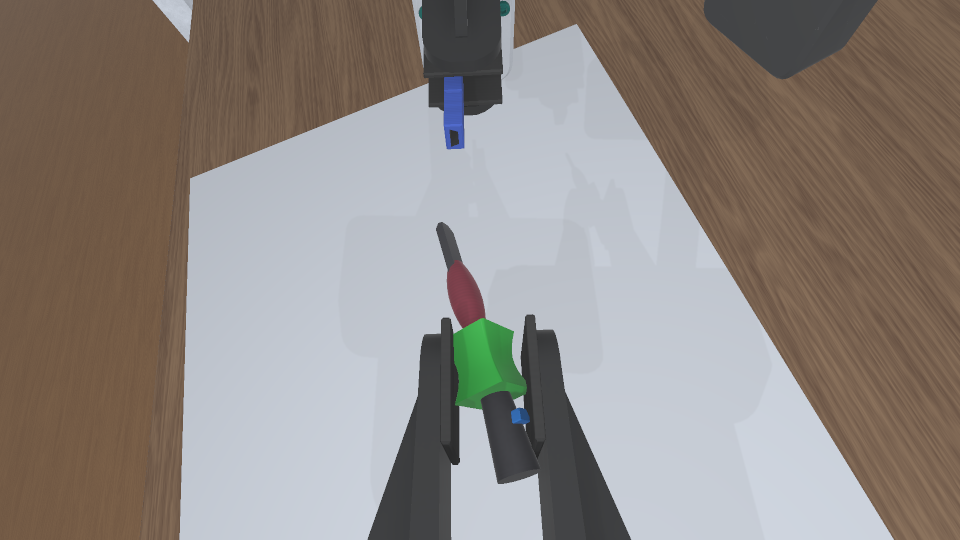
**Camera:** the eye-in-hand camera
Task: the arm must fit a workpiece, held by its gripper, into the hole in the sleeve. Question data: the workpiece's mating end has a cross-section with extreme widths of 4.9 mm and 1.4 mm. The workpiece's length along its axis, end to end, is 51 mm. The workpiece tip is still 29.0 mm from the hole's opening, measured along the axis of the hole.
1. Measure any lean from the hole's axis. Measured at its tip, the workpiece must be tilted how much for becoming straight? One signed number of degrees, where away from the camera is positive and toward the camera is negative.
-2.6°
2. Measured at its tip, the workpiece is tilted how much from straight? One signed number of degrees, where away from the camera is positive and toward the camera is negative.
+2.6°
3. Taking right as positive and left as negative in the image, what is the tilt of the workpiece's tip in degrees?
-13.8°
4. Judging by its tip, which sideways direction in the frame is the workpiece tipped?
Left
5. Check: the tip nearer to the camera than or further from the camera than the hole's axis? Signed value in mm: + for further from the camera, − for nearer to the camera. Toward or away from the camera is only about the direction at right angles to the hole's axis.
-4.7
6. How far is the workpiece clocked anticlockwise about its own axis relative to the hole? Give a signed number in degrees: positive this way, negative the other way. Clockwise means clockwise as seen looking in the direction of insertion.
31.9
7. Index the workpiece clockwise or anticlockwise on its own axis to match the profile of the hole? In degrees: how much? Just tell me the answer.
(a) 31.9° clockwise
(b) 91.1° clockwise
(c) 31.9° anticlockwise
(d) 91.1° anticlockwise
a
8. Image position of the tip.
(443, 224)
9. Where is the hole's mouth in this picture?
(454, 138)
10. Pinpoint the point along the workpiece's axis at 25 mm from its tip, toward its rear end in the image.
(475, 329)
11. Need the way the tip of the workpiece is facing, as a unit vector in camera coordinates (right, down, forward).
[-0.26, -0.83, 0.49]
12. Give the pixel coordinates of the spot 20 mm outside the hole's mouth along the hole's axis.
(454, 203)
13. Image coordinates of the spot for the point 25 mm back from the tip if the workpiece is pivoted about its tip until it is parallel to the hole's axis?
(442, 336)
